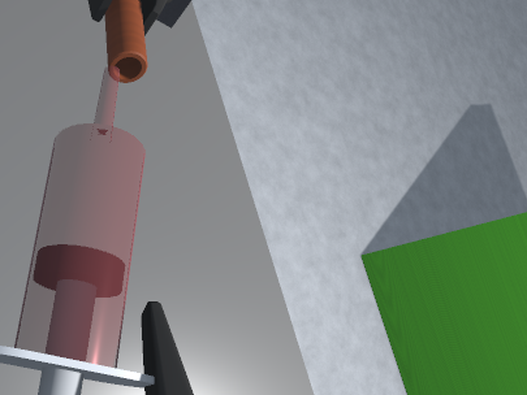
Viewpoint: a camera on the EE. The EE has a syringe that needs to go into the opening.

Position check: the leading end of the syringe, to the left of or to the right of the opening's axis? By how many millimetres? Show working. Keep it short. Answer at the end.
Tip at [112, 71], opening at [127, 68]
Gap along the axis ≈ 1.1 mm
Pushed straight in, it lands at [111, 68]
Its miss has a component of 15.9 px left
Scale that way ≈ 3.87 px/mm
Offset = 15.9 / 3.87 = 4.1 mm
Answer: 4.1 mm left
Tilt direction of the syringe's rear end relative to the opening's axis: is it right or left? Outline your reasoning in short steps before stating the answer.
Tip at [112, 71]
50 mm back along its center line: [82, 250]
If it were straight, that would be at [123, 239]
The difference has a component of 42.6 px left
At about 4.45 px/mm, that's 42.6 / 4.45 = 9.6 mm
Its rear end leans asin(9.6 / 50) = 11° that way, so its tip points right
Answer: left
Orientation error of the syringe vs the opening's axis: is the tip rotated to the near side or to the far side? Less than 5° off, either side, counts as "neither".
near side
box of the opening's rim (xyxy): [113, 57, 141, 79]
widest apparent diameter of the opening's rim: 28 px
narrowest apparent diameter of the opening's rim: 22 px
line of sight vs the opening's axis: 43°
